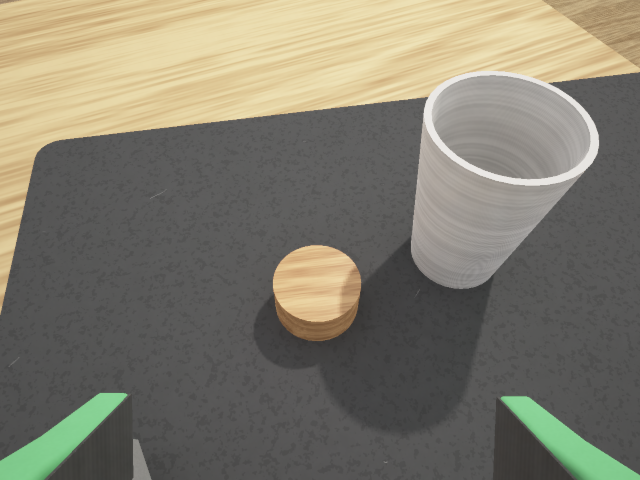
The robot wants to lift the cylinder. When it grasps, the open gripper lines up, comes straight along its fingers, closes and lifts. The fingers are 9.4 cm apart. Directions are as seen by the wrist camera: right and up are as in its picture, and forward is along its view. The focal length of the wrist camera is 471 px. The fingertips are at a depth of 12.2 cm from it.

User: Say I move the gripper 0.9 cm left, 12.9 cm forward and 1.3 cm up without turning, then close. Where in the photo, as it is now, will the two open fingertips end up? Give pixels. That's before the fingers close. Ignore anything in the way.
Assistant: (211, 309) and (387, 311)

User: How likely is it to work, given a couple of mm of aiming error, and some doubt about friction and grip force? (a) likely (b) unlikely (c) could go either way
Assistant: b

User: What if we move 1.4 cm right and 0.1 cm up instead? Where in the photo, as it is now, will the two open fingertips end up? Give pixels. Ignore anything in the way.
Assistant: (186, 433) and (547, 435)
